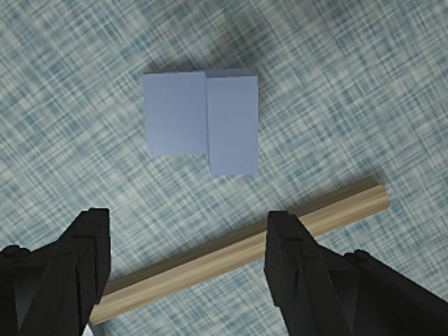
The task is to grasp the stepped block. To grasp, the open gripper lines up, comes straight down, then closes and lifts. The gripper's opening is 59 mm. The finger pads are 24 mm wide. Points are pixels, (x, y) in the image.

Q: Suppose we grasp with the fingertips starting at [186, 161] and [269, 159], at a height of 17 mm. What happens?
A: It's held firmly, and lifts cleanly.
